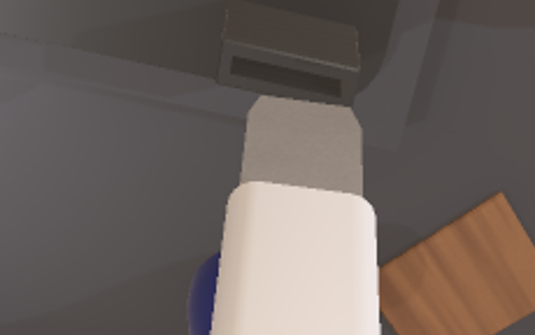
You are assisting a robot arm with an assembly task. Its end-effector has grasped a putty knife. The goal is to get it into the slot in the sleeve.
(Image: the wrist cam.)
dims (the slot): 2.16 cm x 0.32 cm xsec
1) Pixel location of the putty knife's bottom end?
(305, 103)

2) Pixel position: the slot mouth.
(287, 77)

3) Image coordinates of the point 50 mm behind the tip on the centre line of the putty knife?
(298, 257)

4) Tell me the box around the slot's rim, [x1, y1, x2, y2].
[229, 55, 345, 98]

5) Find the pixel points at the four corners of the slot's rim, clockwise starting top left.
(232, 55), (345, 80), (341, 98), (229, 73)

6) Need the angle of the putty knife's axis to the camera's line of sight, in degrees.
25°

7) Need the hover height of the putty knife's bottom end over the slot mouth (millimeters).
11 mm

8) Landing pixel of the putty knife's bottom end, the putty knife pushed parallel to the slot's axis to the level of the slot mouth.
(305, 82)

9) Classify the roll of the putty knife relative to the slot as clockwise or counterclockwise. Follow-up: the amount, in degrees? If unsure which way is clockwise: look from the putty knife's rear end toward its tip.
Counterclockwise, 4°

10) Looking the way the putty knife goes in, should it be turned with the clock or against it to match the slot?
With it

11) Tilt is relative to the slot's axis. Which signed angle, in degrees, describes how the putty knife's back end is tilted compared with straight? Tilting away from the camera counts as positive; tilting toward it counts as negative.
+6°

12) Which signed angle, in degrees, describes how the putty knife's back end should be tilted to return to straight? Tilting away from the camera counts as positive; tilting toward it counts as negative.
-6°
